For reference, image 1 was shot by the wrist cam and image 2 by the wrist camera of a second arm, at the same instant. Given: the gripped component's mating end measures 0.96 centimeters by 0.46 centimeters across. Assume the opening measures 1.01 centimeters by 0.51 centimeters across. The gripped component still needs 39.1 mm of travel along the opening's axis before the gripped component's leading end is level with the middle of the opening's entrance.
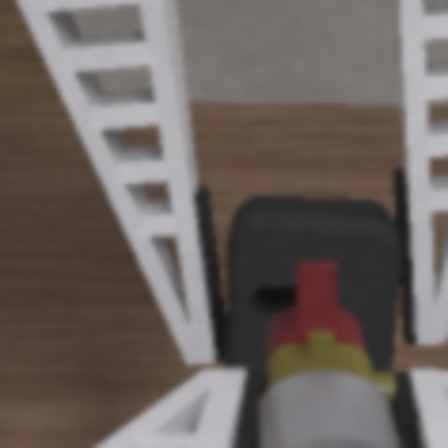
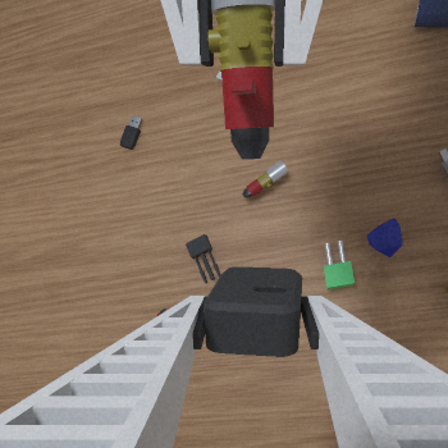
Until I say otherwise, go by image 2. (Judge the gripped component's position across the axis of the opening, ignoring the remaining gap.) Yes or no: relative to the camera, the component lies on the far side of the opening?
No

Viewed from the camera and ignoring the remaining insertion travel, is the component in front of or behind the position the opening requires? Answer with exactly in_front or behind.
in_front

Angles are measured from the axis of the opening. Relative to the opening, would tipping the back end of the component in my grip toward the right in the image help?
Yes

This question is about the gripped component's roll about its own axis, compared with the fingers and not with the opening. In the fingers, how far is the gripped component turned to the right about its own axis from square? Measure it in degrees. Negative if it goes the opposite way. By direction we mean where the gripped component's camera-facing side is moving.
0

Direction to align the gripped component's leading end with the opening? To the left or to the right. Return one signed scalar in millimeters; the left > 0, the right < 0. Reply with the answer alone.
-5.5

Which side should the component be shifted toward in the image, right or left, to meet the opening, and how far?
Right, 5.5 mm

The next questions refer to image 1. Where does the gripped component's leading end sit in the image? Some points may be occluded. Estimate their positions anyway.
(311, 320)

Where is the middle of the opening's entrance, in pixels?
(282, 302)

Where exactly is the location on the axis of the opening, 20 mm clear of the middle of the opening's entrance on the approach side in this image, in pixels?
(279, 342)

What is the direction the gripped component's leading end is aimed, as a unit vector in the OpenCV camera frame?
[-0.05, -0.40, 0.92]

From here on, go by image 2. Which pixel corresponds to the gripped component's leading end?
(251, 158)

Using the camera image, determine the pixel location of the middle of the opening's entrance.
(270, 288)

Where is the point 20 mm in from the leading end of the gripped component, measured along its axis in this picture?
(246, 68)

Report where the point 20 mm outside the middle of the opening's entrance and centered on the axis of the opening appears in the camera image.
(271, 225)

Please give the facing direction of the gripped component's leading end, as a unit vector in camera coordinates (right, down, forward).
[0.05, 0.92, 0.40]

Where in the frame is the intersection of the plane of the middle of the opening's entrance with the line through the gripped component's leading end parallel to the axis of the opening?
(252, 300)

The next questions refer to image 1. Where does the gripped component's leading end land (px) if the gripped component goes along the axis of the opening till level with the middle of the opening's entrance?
(311, 244)
